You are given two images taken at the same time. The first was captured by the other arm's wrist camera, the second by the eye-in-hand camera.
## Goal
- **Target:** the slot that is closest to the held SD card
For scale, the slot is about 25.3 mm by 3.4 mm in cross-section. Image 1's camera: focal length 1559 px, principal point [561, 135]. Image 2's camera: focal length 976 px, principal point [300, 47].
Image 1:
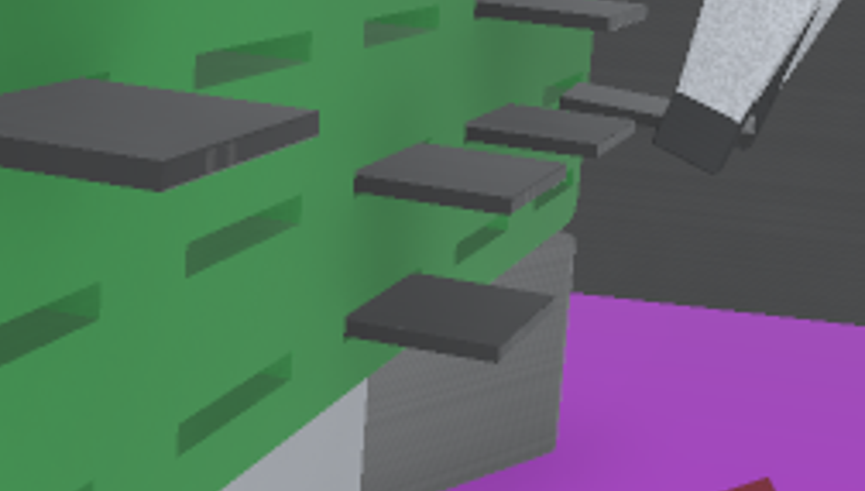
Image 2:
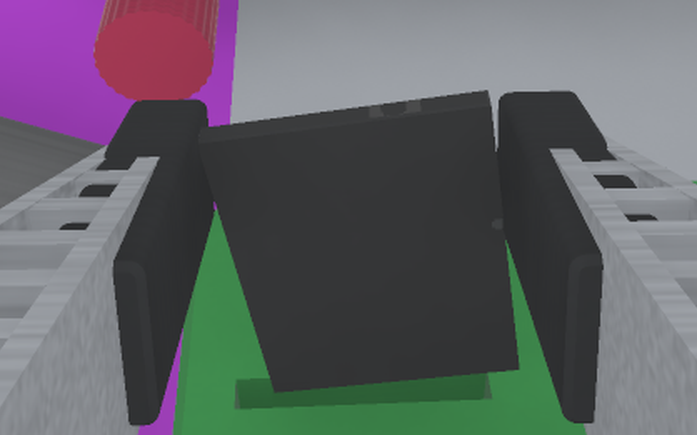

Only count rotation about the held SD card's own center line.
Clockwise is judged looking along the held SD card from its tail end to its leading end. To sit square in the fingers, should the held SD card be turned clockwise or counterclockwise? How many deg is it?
0 degrees
